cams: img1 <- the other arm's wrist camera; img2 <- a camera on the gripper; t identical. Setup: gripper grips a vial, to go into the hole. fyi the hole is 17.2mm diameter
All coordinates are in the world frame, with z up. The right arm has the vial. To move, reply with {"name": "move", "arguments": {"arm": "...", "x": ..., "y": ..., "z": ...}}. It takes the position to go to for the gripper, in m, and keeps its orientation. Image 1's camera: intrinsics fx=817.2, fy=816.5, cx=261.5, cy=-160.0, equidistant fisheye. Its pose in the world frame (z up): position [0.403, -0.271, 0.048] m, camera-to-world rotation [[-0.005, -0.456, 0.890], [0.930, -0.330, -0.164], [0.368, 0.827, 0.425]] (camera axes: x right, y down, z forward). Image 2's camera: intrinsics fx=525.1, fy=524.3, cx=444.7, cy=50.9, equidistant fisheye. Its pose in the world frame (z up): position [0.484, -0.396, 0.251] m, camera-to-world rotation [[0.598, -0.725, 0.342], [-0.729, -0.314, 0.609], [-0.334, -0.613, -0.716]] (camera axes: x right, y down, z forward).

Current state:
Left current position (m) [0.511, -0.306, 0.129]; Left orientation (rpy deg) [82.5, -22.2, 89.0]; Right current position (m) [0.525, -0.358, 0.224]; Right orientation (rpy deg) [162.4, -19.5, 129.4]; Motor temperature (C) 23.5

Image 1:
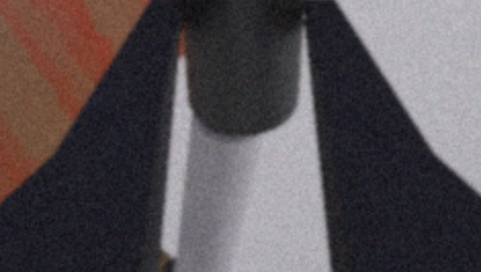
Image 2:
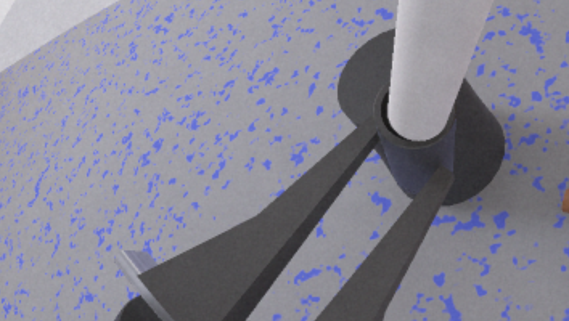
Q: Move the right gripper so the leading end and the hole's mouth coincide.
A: {"name": "move", "arguments": {"arm": "right", "x": 0.526, "y": -0.355, "z": 0.222}}
